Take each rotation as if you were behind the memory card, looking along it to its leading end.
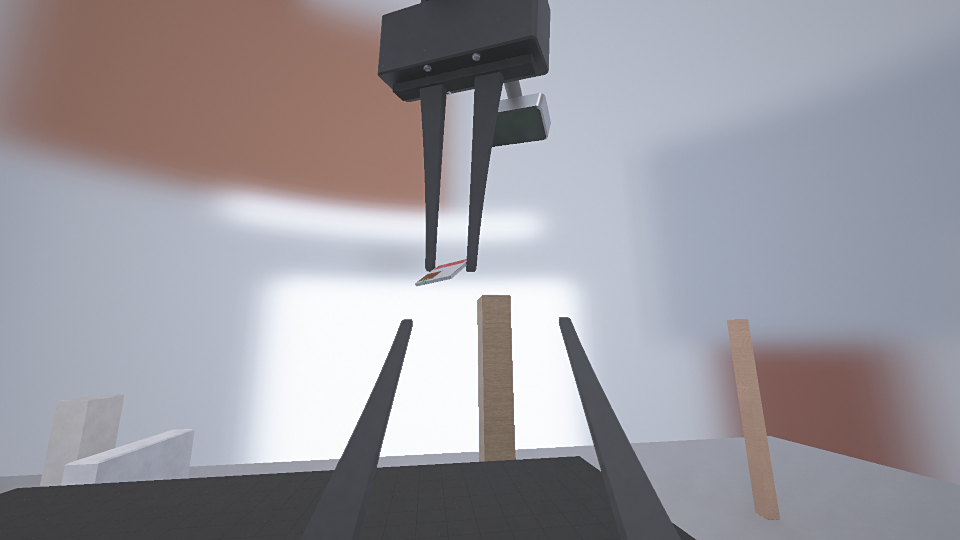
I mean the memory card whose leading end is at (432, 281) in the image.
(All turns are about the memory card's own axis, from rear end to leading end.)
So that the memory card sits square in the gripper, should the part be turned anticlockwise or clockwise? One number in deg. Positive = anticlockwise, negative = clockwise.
+12
